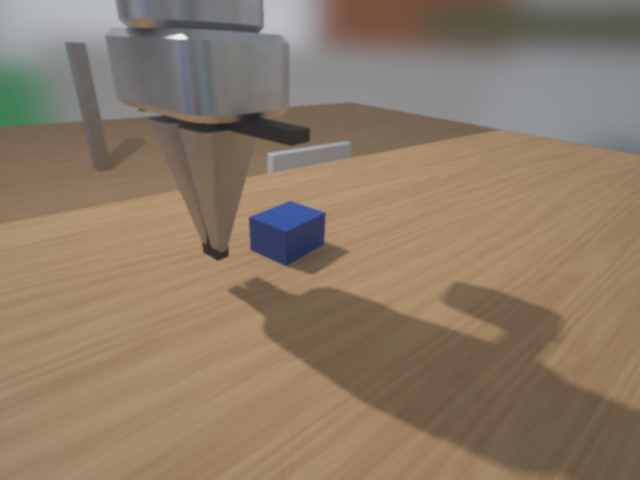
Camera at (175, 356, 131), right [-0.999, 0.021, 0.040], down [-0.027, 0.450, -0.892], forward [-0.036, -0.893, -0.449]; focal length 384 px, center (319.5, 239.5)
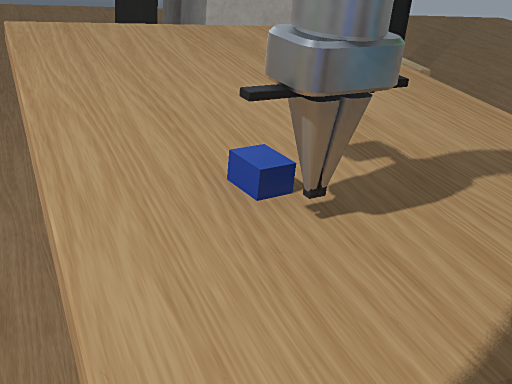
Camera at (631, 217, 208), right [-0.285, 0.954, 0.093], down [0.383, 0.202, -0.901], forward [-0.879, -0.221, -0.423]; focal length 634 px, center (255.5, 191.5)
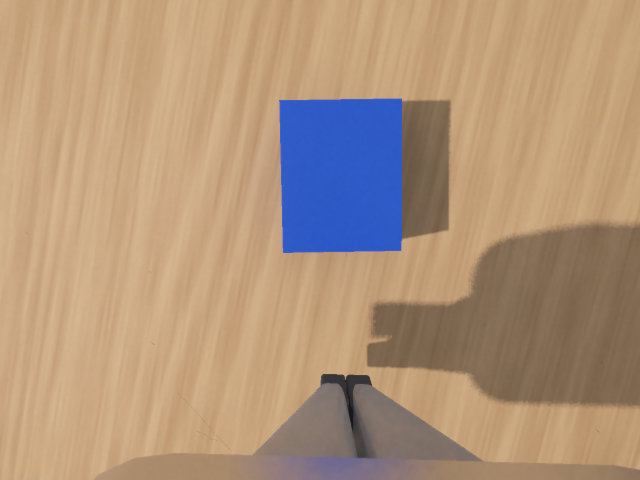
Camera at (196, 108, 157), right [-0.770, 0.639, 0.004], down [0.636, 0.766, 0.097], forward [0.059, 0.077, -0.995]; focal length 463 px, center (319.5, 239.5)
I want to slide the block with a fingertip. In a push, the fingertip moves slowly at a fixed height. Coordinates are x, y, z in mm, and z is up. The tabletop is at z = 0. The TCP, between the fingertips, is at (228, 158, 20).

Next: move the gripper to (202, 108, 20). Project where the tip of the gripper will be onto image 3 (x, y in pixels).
(303, 206)

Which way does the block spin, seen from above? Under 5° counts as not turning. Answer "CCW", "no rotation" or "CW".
CW

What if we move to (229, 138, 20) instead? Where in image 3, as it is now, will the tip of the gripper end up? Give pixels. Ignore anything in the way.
(298, 340)

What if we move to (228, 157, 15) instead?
(341, 377)

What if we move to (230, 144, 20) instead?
(310, 357)

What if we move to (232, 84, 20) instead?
(174, 209)
